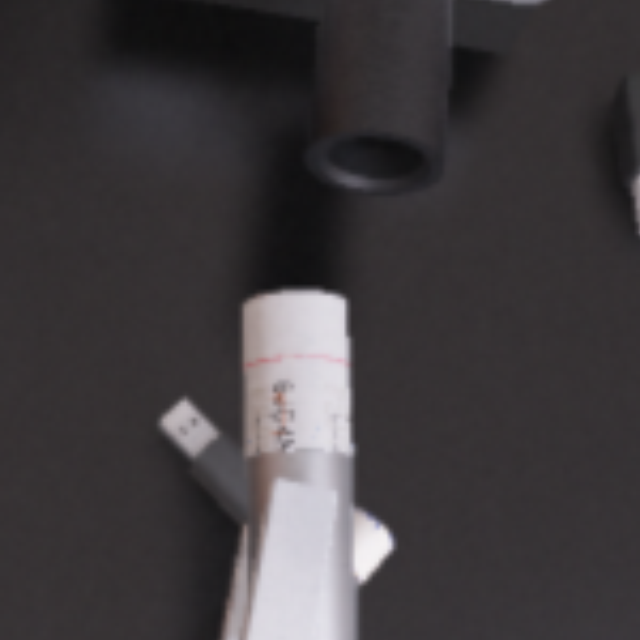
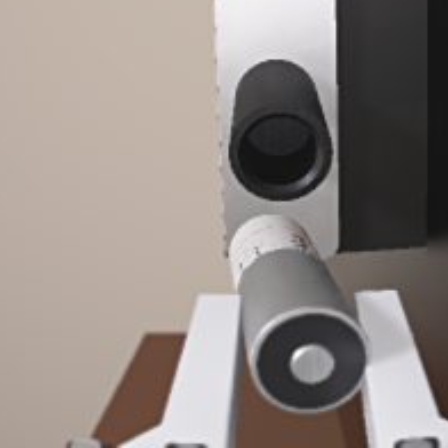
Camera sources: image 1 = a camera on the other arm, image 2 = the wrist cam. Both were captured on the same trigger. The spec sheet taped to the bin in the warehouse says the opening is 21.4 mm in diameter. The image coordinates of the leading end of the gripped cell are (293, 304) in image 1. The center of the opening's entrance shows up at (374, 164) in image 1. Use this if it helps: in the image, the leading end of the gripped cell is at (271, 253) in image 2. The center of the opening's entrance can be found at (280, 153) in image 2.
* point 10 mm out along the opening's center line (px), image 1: (371, 205)
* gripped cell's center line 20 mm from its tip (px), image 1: (297, 400)
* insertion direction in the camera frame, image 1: [0.15, -0.89, 0.44]
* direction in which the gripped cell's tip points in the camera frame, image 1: [0.00, -0.94, 0.35]
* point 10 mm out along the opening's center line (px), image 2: (281, 164)
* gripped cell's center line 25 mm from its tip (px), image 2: (282, 283)
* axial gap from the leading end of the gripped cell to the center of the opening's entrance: 36.9 mm
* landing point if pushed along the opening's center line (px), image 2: (269, 200)
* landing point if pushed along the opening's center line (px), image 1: (311, 145)
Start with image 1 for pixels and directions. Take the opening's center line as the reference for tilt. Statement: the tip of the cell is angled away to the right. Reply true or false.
false
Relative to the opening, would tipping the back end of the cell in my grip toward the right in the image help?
No
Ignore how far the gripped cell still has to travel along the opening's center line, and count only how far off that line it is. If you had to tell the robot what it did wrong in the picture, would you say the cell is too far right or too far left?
I'd say it's too far left.
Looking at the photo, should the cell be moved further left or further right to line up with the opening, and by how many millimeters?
Further right, 14.1 mm
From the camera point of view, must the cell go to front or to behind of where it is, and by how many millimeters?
To behind, 6.2 mm
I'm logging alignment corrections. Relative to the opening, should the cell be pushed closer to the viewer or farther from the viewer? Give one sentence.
It should be pushed farther from the viewer.
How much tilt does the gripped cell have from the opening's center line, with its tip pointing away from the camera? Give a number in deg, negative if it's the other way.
-6
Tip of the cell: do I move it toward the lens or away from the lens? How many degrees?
Away from the lens, 6°
